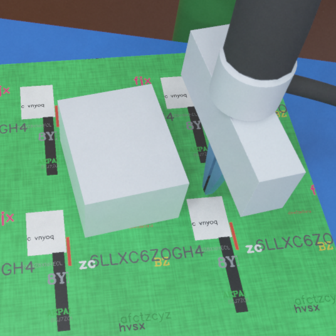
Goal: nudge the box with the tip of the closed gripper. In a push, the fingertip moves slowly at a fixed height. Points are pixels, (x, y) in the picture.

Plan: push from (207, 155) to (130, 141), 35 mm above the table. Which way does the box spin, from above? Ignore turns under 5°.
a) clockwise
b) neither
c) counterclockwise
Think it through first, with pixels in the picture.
In the picture, it goes mostly left.
The center of mass is at (118, 159).
The push's line passes above the center of mass.
Pushing left, above the center of mass, turns it counterclockwise.
Answer: c
